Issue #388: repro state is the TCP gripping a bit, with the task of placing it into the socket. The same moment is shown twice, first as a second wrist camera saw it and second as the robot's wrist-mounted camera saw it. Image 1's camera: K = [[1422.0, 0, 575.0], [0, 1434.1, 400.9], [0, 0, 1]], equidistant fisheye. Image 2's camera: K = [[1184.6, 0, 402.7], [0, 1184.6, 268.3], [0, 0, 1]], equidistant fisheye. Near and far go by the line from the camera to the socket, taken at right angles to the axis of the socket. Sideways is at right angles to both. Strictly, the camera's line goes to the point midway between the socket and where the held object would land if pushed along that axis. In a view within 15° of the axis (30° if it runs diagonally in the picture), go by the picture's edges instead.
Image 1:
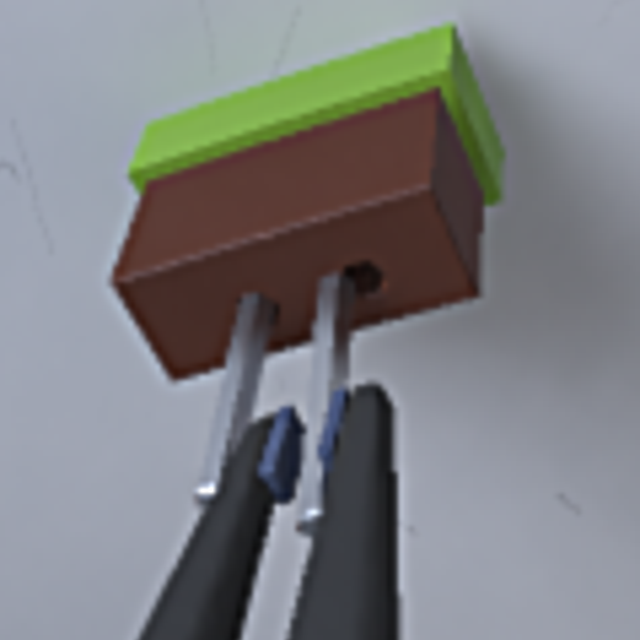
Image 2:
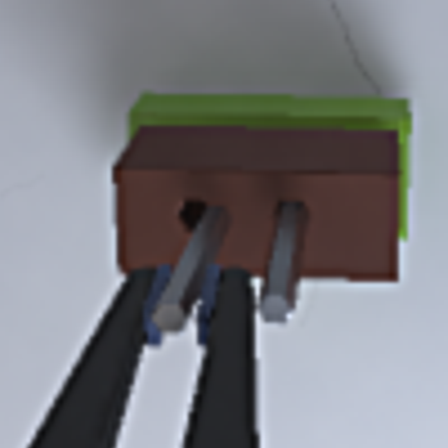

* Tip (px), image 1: [337, 286]
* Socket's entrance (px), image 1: [364, 280]
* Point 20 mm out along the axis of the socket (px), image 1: [352, 368]
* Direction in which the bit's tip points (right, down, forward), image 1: [-0.07, -0.69, 0.72]
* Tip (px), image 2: [217, 218]
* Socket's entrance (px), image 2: [194, 215]
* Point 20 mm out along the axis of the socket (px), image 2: [178, 256]
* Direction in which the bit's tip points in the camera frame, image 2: [0.00, -0.35, 0.94]
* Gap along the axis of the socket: 0.3 mm
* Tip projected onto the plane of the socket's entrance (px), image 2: [217, 218]
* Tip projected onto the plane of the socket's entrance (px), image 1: [337, 285]
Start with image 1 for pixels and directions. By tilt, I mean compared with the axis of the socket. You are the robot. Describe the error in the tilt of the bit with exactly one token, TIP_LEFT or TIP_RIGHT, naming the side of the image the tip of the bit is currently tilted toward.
TIP_LEFT
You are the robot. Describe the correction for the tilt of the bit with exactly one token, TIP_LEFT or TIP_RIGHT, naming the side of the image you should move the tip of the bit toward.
TIP_RIGHT
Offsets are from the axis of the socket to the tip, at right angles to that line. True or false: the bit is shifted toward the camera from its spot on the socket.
False
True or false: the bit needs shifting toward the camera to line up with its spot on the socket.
True
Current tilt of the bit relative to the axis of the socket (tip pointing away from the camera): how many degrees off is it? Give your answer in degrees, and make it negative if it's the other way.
-1
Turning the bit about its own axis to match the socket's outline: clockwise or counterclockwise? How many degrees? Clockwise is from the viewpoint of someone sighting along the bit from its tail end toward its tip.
Hard to tell from this view: somewhere between 14 deg clockwise and 21 deg counterclockwise. I'd look again from closer, or from another side.
